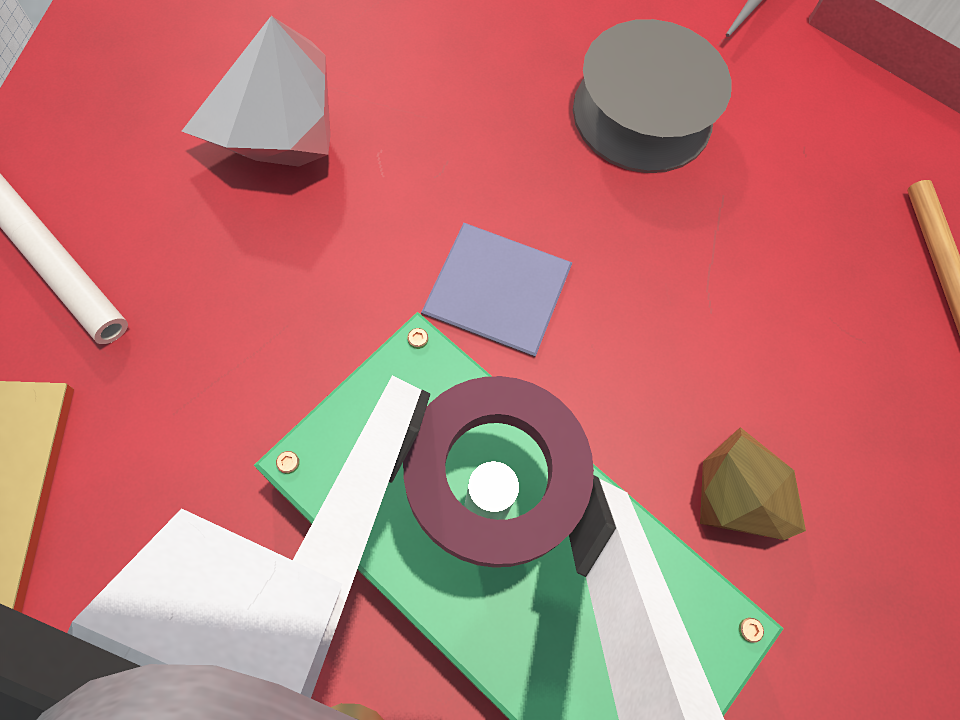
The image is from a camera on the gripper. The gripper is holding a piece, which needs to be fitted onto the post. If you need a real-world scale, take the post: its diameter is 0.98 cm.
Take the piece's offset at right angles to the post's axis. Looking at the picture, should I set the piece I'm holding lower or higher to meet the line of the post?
lower
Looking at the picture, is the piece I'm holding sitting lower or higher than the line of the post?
higher
